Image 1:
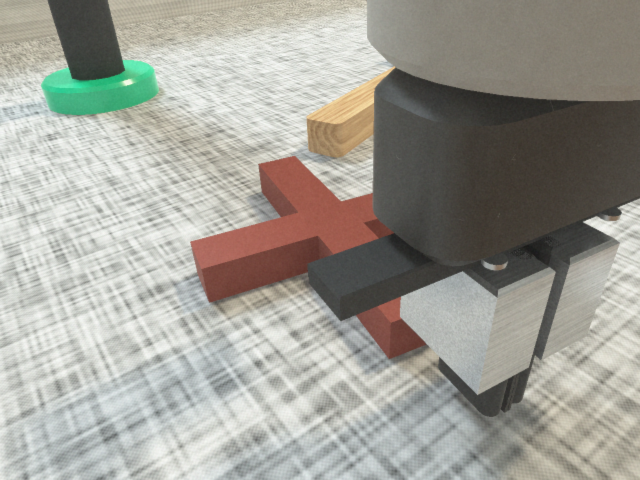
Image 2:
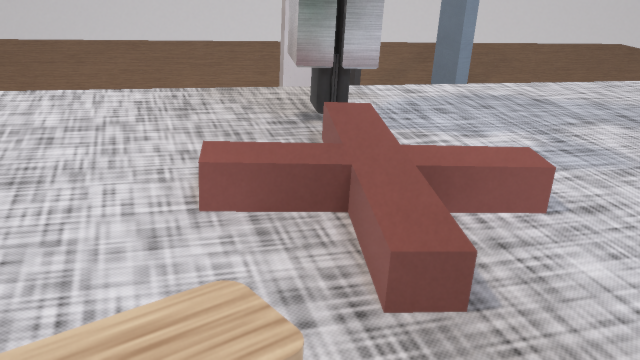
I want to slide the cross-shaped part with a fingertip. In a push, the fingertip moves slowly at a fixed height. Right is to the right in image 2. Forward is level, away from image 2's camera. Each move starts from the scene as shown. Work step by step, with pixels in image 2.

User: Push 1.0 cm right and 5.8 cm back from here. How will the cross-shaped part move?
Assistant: Center of mass: [375, 177]
Path: [328, 108] to [355, 148]
Looking along the push, its line passes 0.1 cm left of the center of mass.
That leaves almost no lever to turn it.
Answer: It slides along with almost no turn.

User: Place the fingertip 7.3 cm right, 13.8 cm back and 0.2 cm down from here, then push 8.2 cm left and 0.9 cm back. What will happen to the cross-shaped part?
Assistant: Center of mass: [375, 177]
Path: [608, 266] to [300, 268]
Looking along the push, its line passes 5.4 cm left of the center of mass.
Pushing on the left turns it clockwise.
Answer: It slides, and turns clockwise by about 40° (seen from above).

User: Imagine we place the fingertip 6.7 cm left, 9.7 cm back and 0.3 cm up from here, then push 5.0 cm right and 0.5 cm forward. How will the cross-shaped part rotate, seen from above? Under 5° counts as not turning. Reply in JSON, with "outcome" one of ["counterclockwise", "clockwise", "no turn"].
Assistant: Center of mass: [375, 177]
Path: [125, 166] to [281, 168]
Looking along the push, its line passes 0.2 cm left of the center of mass.
That leaves almost no lever to turn it.
Answer: {"outcome": "no turn"}

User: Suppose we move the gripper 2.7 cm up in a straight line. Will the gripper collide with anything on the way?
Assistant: Path of the gripper's tip: [328, 108] to [331, 50]
Height above the table: 0.7 cm to 3.4 cm
Nothing is in the way.
Answer: No

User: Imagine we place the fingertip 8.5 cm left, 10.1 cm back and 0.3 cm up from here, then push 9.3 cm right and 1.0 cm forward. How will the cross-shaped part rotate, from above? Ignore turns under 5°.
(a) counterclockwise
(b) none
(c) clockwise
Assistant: Center of mass: [375, 177]
Path: [64, 166] to [358, 170]
The line of the push goes through the center of mass.
That leaves almost no lever to turn it.
Answer: b

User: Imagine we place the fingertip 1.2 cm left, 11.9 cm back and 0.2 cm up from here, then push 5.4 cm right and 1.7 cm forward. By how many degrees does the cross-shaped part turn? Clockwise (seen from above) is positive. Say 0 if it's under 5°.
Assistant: Center of mass: [375, 177]
Path: [293, 205] to [464, 192]
Looking along the push, its line passes 2.0 cm right of the center of mass.
Pushing on the right turns it counterclockwise.
Answer: -29
